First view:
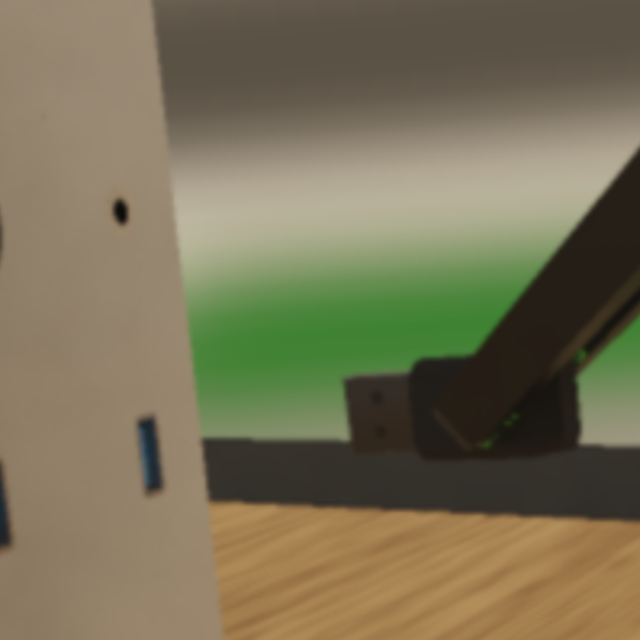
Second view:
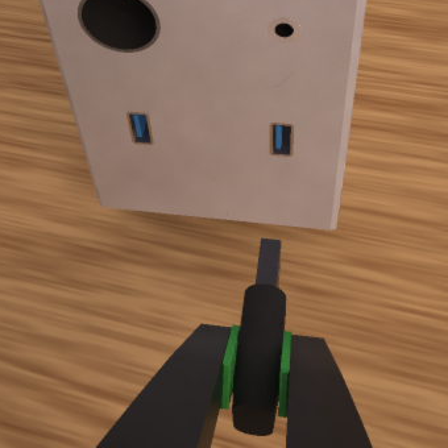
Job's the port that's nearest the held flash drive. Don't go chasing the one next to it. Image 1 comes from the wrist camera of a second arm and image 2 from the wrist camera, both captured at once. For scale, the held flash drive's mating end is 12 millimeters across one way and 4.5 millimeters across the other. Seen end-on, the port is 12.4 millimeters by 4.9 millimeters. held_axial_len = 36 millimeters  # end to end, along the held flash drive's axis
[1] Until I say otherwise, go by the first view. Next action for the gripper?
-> Swing the held flash drive's back end 2° toward the bottom of the picture, pivoting on its leading end. Shift the held flash drive 6 mm toward the bottom of the picture and 1 mm away from the viewer. Then slide it straight in.

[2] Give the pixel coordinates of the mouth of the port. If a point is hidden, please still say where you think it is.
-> [150, 455]

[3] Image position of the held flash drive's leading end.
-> [352, 414]

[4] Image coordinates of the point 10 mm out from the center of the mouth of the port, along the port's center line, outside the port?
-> [200, 455]

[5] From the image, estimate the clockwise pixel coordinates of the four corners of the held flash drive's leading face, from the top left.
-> [341, 377], [354, 373], [363, 449], [350, 454]

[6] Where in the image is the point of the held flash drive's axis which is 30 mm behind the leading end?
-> [532, 404]

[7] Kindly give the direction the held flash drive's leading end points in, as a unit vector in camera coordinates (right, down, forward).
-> [-0.90, 0.01, 0.44]

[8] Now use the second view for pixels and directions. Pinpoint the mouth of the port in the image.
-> [281, 140]

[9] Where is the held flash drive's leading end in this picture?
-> [270, 253]

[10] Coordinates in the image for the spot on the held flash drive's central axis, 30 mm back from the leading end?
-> [256, 388]

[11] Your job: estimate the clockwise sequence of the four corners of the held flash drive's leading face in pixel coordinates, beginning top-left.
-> [260, 237], [281, 239], [280, 269], [261, 266]

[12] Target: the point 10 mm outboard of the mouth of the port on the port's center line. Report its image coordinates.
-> [278, 169]

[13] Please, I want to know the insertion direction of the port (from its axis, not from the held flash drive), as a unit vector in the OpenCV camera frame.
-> [0.16, -0.69, 0.71]

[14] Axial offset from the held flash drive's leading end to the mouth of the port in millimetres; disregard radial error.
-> 39 mm

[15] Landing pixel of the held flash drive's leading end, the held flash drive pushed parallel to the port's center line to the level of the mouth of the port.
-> [283, 124]

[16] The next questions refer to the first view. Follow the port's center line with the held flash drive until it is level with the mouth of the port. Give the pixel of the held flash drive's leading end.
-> [146, 416]
